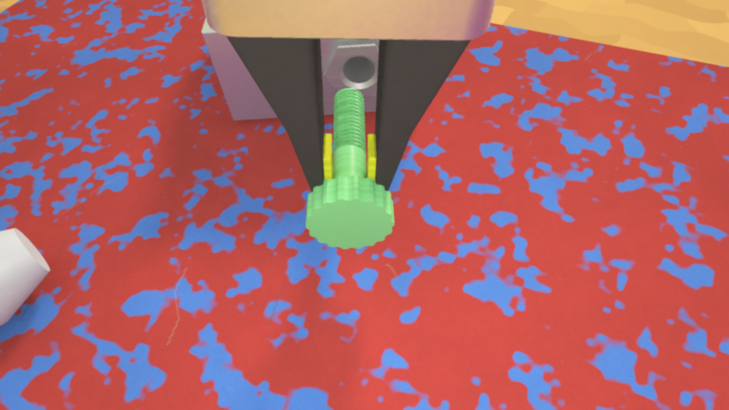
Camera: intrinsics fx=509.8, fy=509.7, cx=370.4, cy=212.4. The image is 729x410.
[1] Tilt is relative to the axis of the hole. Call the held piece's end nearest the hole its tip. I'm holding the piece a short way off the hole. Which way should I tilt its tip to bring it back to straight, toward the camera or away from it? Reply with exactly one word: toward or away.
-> away
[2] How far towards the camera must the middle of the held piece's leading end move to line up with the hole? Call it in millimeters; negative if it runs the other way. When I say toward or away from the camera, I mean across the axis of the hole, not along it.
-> -4
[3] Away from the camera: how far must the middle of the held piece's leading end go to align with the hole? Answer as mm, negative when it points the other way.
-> +4
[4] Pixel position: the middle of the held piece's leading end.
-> (349, 98)
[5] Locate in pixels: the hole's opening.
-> (358, 72)
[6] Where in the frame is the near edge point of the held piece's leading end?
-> (348, 87)
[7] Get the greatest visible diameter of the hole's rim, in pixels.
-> 32 px
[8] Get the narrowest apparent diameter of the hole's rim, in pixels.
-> 26 px
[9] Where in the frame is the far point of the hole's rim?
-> (358, 85)
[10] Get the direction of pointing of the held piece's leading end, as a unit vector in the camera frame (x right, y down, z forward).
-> [-0.03, -0.81, 0.59]
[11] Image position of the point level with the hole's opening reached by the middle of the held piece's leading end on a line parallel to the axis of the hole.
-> (349, 64)
